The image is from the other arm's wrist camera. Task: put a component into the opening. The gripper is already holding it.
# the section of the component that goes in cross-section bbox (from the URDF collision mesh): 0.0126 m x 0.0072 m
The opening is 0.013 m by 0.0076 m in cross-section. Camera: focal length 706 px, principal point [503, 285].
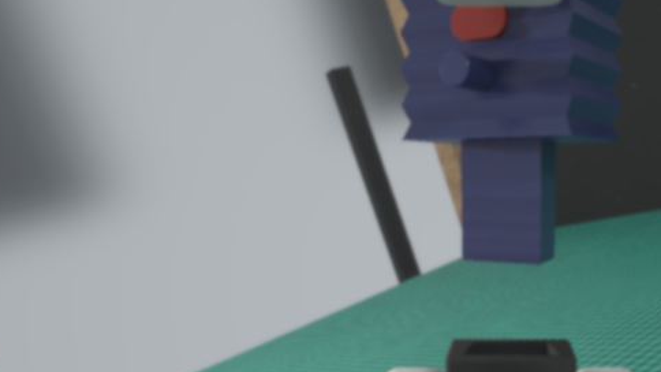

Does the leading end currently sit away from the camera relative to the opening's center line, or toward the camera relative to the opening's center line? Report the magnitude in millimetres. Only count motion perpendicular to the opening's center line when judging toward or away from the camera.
away, 7 mm
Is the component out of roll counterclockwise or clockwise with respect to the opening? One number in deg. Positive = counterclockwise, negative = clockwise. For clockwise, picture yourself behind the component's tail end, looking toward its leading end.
-29
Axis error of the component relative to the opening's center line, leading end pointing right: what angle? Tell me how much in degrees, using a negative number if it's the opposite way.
0
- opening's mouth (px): [510, 347]
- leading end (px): [512, 260]
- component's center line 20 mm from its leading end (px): [512, 118]
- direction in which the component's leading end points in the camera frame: [0.00, 0.99, 0.15]
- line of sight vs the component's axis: 84°
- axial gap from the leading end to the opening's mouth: 11 mm
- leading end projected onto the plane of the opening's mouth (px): [512, 337]
